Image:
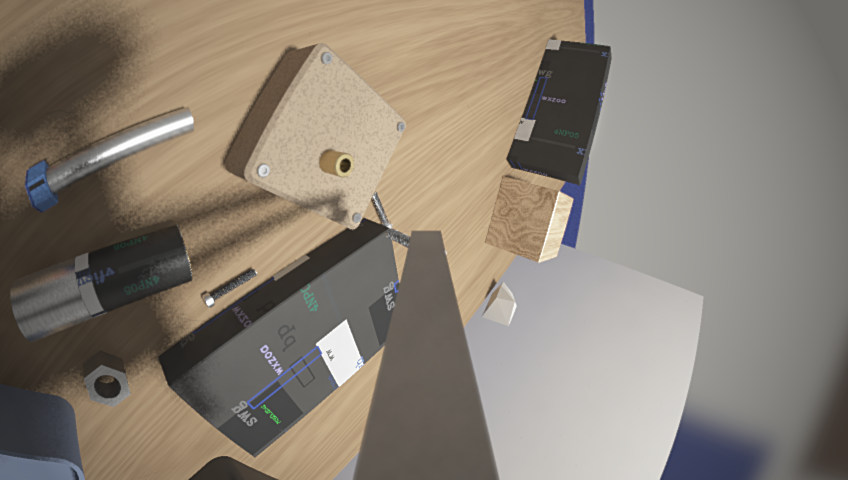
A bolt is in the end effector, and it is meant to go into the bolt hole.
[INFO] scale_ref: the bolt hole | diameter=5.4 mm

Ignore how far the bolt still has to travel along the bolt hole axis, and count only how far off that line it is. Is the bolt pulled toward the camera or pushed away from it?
pushed

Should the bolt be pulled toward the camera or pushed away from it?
pulled

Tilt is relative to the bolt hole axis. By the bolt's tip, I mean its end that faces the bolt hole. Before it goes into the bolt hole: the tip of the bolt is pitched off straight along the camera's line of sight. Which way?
Away from the lens

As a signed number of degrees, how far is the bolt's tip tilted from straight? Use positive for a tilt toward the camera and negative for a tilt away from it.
-10.0°

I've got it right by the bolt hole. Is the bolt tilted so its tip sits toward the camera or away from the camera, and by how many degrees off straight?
Tip away from the camera, 10.0°

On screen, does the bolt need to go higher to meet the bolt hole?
Yes

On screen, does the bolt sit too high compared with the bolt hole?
No

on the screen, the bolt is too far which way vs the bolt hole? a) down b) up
a
